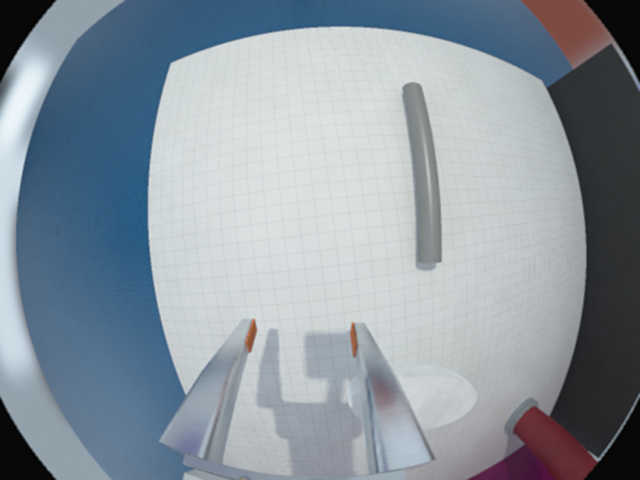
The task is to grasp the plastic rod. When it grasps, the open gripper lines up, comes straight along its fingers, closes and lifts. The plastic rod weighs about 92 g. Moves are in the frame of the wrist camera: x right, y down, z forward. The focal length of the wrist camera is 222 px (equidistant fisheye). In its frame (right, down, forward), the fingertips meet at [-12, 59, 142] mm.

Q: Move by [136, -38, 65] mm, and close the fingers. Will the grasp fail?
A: No

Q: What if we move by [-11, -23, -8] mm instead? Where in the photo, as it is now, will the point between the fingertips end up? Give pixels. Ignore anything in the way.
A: [284, 297]

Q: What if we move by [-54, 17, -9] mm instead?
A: [226, 349]

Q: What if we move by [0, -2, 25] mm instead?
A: [305, 312]

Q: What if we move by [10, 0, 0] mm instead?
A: [317, 327]
